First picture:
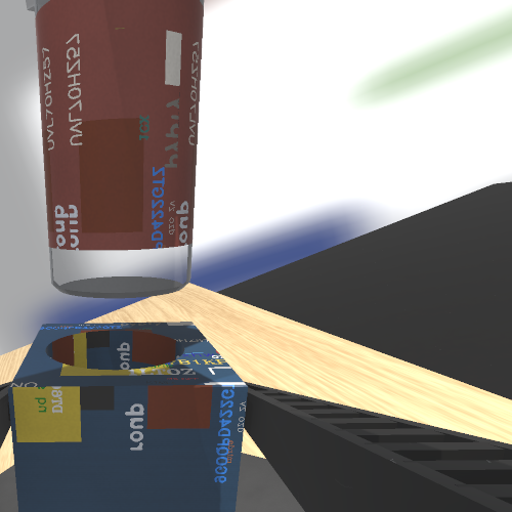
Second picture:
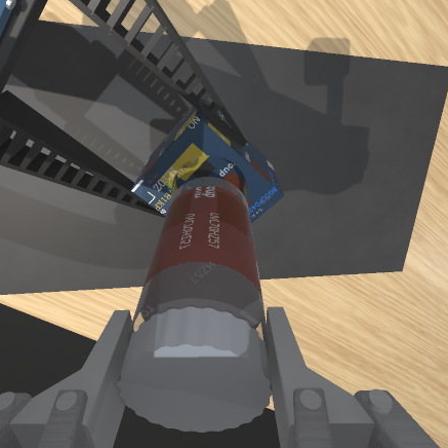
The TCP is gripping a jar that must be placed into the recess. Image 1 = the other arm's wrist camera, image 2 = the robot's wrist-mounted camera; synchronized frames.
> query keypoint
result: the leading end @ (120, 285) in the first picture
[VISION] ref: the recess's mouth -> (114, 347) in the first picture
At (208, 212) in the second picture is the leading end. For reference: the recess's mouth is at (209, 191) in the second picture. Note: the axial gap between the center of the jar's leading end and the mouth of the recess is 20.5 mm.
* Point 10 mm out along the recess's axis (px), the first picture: (114, 318)
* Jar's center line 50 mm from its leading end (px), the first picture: (119, 114)
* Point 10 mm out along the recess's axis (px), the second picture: (209, 198)
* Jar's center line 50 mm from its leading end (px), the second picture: (204, 269)
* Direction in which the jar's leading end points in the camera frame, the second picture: [0.03, -0.51, 0.86]
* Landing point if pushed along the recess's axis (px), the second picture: (209, 195)
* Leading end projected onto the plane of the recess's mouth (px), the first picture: (120, 345)

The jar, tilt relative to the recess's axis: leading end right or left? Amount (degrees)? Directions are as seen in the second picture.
Right, 0.6 deg

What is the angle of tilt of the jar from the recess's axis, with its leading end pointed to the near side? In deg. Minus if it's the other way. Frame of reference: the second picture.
-1.1

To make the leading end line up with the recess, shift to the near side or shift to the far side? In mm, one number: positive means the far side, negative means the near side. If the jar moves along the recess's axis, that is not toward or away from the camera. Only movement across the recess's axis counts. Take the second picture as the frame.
-3

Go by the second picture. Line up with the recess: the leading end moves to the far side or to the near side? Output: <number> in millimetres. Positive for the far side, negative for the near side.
-3
